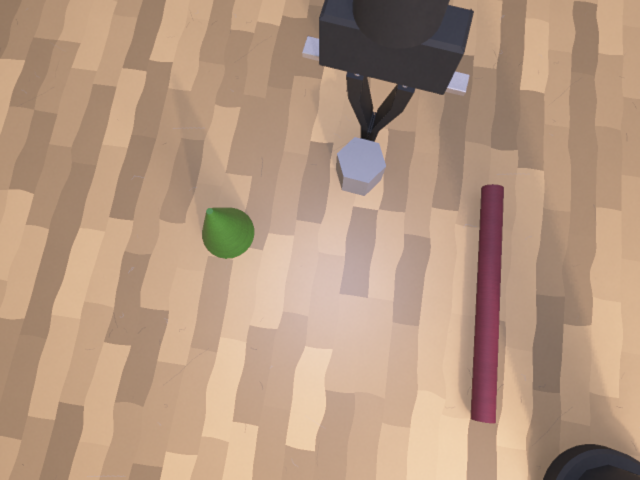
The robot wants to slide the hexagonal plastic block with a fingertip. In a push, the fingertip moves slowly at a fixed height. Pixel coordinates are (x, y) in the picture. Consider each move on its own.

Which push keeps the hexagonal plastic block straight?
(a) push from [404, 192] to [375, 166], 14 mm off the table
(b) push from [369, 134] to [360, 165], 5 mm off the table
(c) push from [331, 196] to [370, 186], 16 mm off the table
(b)

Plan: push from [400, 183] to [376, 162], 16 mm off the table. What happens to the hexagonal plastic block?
It slides, and turns counterclockwise by about 25° (seen from above).

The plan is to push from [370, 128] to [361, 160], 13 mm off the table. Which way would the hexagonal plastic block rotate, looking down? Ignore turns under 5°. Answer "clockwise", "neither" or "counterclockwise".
neither

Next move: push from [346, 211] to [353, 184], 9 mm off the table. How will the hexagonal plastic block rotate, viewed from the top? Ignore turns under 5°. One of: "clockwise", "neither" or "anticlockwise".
neither

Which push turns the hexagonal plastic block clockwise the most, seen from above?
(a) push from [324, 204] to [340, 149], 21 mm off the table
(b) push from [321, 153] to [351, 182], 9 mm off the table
(a)

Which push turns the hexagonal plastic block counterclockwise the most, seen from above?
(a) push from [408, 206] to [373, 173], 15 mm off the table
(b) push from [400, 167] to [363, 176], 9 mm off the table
(a)
